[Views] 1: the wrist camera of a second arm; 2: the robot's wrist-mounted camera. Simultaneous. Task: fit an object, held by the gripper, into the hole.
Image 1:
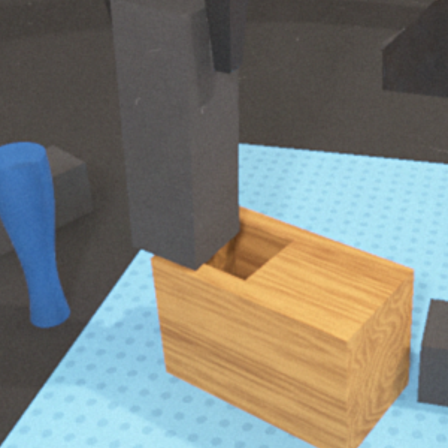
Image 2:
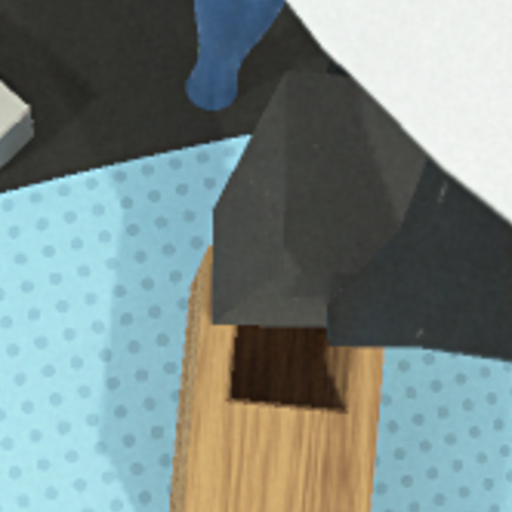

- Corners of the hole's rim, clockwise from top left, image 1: [182, 253], [232, 217], [292, 239], [244, 278]
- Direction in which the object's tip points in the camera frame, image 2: [-0.19, -0.07, 0.98]
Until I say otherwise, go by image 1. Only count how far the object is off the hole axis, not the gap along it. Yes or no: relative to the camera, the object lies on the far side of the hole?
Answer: Yes
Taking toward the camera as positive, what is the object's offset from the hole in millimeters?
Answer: -7 mm
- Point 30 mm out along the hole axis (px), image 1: [233, 180]
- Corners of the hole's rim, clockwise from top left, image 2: [241, 280], [356, 295], [347, 410], [229, 398]
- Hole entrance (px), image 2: [294, 345]
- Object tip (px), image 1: [187, 238]
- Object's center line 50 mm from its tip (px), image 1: [181, 127]
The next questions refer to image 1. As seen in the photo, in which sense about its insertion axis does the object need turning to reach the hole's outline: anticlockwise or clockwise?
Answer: clockwise
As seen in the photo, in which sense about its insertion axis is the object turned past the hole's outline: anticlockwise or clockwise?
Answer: anticlockwise
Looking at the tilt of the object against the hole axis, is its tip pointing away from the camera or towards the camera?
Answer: Away
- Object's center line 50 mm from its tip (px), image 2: [312, 234]
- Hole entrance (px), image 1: [238, 246]
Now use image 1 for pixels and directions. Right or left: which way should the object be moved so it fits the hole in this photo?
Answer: right
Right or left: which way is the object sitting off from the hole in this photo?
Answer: left
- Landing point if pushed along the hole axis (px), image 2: [269, 269]
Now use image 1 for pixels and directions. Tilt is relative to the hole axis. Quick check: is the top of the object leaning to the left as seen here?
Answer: No.
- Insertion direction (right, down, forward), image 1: [0.00, 0.87, 0.50]
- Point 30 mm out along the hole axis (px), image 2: [321, 329]
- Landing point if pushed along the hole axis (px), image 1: [187, 241]
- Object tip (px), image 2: [270, 268]
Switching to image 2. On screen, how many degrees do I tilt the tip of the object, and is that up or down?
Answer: 4°, down
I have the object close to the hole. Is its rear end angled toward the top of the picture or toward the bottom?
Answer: Bottom
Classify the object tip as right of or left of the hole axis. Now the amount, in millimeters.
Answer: Left, 6 mm
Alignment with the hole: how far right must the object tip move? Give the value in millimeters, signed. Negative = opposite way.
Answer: 6
